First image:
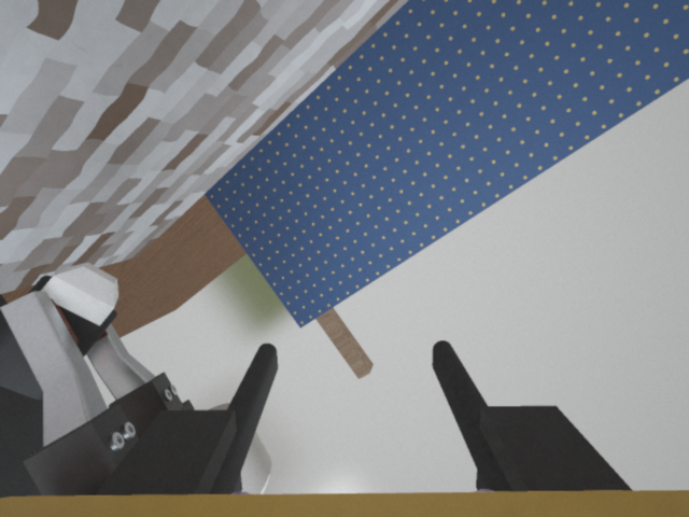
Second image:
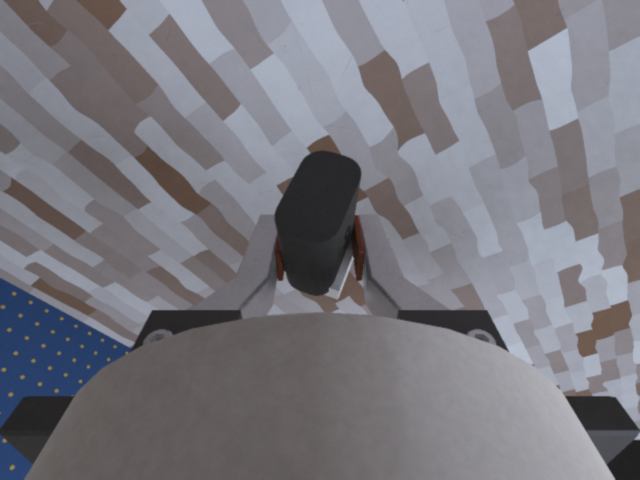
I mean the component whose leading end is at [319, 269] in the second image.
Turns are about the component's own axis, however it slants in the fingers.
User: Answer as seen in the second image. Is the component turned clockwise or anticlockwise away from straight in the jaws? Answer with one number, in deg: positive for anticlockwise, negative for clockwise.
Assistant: -21.2
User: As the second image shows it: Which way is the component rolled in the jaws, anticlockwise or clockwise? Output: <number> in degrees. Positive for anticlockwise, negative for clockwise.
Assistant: -21.2
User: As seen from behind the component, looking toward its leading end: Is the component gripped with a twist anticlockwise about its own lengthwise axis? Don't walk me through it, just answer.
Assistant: No
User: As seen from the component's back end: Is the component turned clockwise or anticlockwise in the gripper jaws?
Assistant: Clockwise
